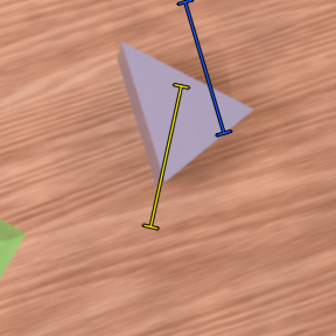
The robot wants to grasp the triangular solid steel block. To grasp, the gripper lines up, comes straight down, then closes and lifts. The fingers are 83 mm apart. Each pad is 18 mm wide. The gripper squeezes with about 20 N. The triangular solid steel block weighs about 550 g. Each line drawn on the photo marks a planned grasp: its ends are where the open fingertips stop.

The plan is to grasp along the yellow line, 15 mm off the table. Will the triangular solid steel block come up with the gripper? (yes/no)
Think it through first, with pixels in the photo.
Open fingertips: [150, 226] and [181, 86]
Way in: a finger hits the triangular solid steel block at [171, 74].
Answer: no
